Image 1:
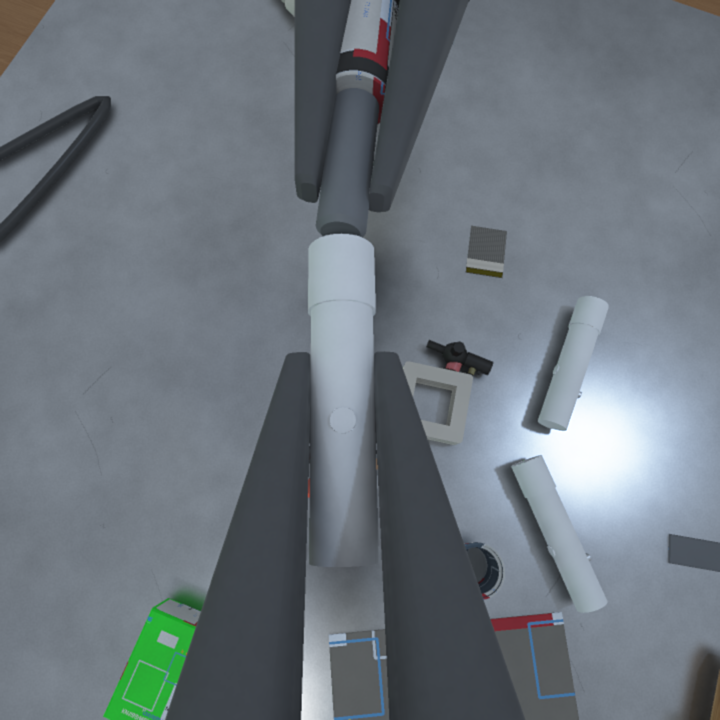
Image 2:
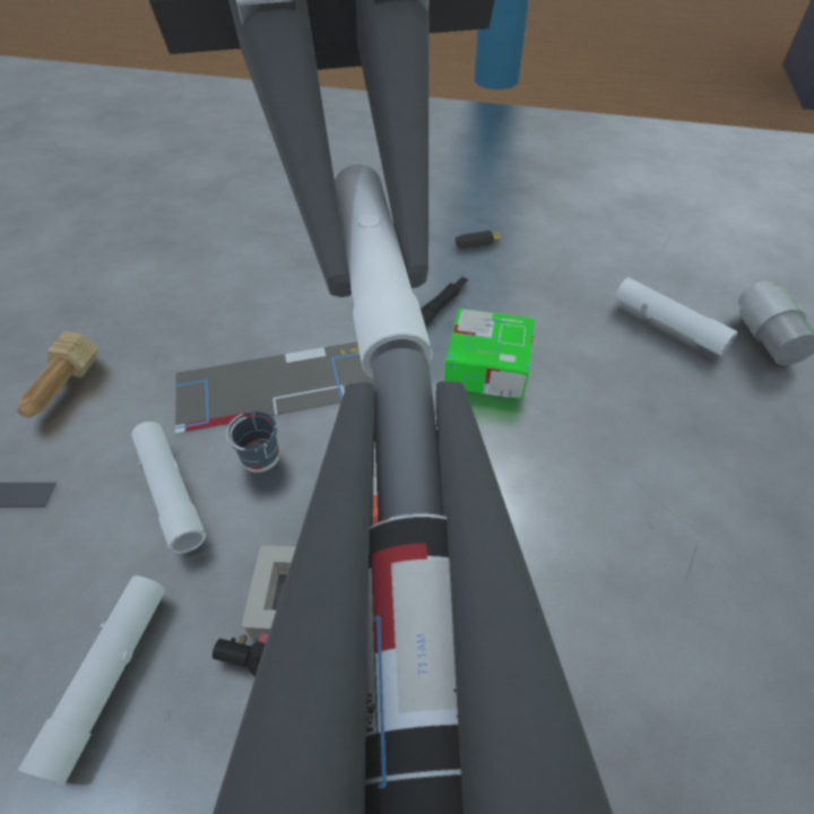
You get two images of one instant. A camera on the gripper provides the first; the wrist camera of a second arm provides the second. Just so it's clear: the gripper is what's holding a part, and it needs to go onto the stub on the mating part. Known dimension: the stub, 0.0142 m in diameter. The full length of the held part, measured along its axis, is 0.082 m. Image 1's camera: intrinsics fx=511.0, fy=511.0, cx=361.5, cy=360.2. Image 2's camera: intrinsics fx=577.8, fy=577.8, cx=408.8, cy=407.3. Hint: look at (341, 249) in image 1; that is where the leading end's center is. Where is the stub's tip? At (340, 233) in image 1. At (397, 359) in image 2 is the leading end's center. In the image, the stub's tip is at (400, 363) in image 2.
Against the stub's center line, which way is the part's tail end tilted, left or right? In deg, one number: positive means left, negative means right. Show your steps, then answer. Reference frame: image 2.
Leading end at (397, 359)
50 mm back along its center line: (370, 243)
If it were straight, that would be at (388, 235)
The difference has a component of 18.6 px left
At about 3.25 px/mm, that's 18.6 / 3.25 = 5.7 mm
Its tail end leans asin(5.7 / 50) = 7° that way, so its leading end points right
Final answer: 7

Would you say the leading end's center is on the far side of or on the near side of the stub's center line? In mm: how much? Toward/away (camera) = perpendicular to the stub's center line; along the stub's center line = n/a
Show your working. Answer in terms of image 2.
Image 2: leading end at (397, 359), stub at (400, 363)
Image 1: leading end at (341, 249), stub at (340, 233)
Let g be the gap along the axis, d the offset away from image 2's camera, and s the offset to the right in image 2
s ≈ -0.7 mm
In image 2 it looks 0.9 mm out along the axis: 0.77 g - 0.64 d = 0.9
In image 1 it looks 4.4 mm out along the axis: 0.85 g + 0.53 d + 0.02 s = 4.4
Solving: g = 3.5 mm, d = 2.8 mm
Final answer: 2.8 mm to the far side

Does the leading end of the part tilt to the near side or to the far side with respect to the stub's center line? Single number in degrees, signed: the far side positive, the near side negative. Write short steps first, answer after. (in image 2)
Leading end at (397, 359)
50 mm back along its center line: (370, 243)
If it were straight, that would be at (388, 235)
The difference has a component of 5.6 px to the far side
At about 2.67 px/mm, that's 5.6 / 2.67 = 2.1 mm
Its tail end leans asin(2.1 / 50) = 2° that way, so its leading end points to the near side
Final answer: -2

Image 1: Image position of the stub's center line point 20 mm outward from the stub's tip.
(332, 298)

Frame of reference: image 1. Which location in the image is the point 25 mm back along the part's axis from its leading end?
(342, 334)

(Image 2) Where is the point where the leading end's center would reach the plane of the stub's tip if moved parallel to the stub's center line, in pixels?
(398, 370)

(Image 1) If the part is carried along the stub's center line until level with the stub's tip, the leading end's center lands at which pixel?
(342, 238)

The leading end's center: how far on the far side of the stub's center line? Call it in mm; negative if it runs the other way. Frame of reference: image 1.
2.7

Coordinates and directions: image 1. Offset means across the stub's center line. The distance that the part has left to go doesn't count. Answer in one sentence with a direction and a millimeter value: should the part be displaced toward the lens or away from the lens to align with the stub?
It should be displaced 2.7 mm toward the lens.

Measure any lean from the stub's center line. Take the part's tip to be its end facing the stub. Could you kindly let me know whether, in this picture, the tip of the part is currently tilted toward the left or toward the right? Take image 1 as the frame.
The tip is tilted toward the left.

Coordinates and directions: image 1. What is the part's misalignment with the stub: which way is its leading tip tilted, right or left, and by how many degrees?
Left, 7 degrees
